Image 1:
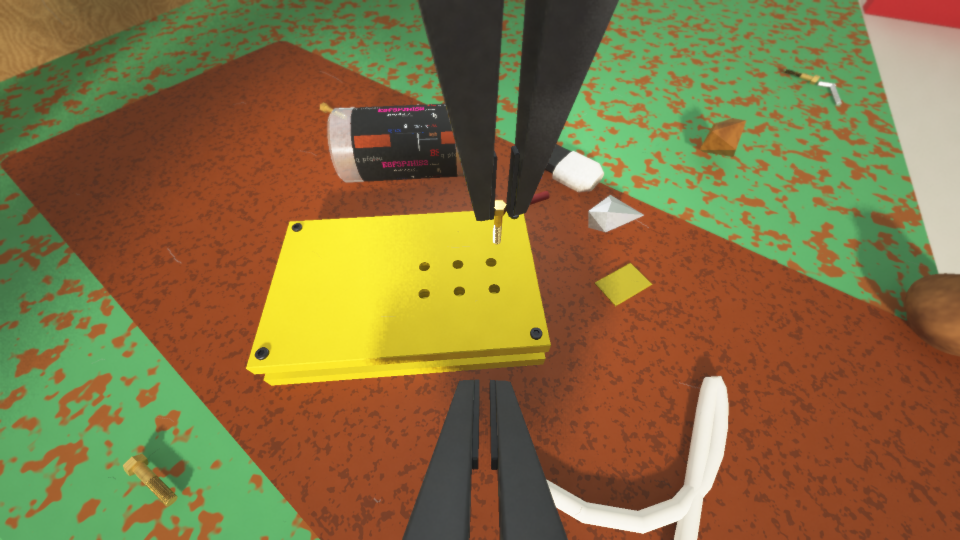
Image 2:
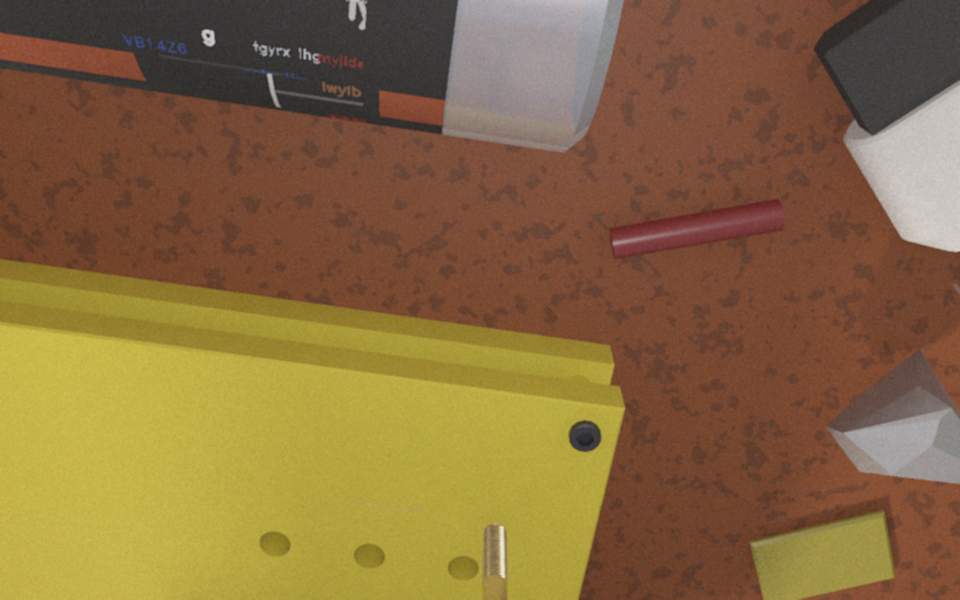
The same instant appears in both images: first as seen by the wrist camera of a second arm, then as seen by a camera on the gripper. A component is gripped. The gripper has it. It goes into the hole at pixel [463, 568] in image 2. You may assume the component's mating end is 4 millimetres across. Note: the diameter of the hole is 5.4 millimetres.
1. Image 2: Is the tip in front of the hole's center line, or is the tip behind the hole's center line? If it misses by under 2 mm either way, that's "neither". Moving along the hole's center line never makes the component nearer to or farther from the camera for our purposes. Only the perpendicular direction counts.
in front
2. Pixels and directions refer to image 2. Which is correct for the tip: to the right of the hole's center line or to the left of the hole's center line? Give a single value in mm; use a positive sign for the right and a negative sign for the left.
5.2
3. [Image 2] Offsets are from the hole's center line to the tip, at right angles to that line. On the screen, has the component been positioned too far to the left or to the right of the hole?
It has been positioned too far to the right.
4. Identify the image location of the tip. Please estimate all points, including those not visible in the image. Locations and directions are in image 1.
(496, 241)
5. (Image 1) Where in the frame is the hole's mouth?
(491, 262)
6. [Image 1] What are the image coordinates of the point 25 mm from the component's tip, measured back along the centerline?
(499, 206)
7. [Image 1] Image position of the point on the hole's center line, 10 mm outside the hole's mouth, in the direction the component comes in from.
(491, 249)
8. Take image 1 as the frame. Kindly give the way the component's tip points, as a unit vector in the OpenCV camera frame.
[0.00, 0.58, 0.82]
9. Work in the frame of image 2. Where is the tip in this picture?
(494, 532)
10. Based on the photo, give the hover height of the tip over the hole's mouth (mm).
2.8 mm
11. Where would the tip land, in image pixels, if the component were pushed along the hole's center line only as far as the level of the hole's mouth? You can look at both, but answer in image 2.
(494, 521)
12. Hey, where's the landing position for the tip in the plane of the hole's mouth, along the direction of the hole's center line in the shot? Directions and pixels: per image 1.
(496, 245)
